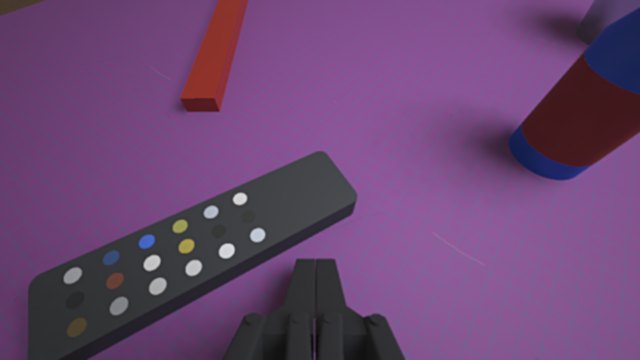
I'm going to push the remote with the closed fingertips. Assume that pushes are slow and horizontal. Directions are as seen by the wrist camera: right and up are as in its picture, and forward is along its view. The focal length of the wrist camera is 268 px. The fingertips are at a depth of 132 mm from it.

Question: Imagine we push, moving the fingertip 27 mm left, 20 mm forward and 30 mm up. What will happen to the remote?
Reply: It slides, and turns counterclockwise by about 20° (seen from above).

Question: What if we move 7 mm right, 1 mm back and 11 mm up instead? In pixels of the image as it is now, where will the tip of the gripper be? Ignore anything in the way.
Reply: (330, 246)

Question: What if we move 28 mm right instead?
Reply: (371, 268)

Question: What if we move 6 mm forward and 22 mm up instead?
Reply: (315, 222)

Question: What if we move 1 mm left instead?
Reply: (313, 268)
